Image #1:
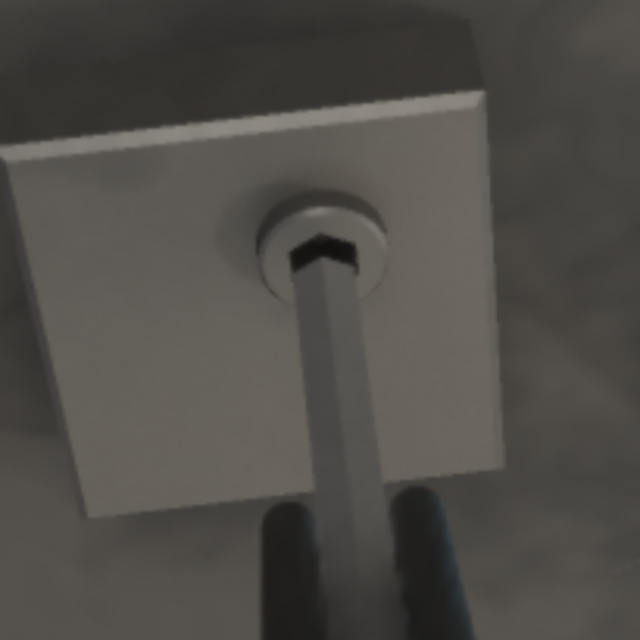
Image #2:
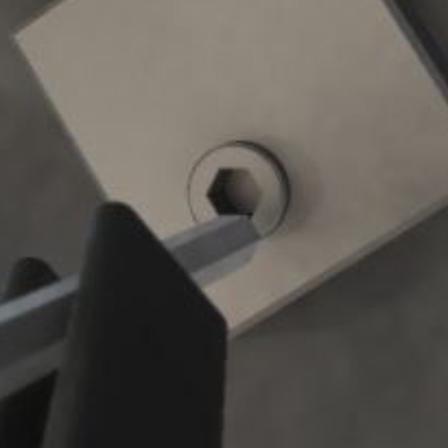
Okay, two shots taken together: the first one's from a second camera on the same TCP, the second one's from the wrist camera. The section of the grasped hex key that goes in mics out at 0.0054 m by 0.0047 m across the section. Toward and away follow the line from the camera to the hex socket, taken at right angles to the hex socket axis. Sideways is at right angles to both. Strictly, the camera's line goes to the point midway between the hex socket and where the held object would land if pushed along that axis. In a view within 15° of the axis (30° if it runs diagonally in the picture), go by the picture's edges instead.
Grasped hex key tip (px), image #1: (324, 281)
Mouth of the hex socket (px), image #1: (324, 263)
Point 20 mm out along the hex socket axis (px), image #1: (344, 434)
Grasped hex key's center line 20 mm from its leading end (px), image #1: (346, 463)
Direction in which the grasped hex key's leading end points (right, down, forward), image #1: [-0.10, -0.66, 0.74]
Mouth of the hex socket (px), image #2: (234, 194)
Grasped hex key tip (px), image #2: (236, 238)
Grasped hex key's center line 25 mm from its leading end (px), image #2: (152, 278)
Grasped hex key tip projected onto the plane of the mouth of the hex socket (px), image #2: (256, 229)
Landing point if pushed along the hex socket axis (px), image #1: (317, 221)
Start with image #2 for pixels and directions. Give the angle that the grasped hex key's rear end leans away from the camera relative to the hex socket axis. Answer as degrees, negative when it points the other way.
0.0
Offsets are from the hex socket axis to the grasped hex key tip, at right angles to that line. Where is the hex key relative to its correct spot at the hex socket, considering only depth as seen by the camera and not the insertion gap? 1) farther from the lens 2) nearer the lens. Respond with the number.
2
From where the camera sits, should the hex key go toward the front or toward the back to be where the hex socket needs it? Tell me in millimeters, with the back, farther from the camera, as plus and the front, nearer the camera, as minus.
+0.8 mm
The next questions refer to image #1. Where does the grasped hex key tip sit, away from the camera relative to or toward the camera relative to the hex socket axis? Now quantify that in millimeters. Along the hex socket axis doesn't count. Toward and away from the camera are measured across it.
4.2 mm toward
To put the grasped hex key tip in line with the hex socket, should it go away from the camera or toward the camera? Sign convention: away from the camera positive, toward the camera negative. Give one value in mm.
4.2
